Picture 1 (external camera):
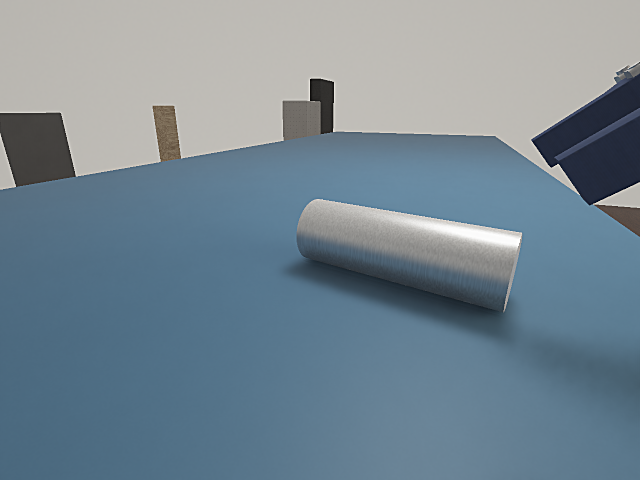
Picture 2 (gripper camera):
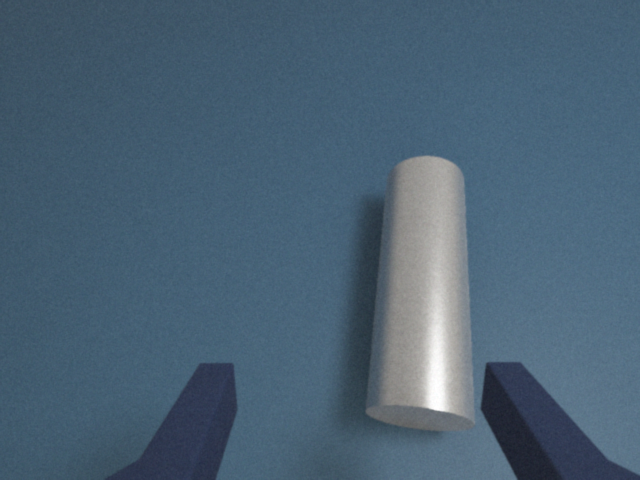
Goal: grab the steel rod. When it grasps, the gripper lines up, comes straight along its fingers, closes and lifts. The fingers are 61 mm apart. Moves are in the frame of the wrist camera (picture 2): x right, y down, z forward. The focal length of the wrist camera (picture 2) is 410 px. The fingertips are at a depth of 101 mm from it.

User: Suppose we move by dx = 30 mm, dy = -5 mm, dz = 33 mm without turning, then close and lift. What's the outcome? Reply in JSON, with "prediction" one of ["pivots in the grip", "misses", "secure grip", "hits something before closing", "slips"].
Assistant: {"prediction": "misses"}

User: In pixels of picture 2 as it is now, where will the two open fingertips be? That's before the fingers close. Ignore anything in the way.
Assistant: [348, 337] and [535, 336]

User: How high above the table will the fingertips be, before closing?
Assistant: 46 mm
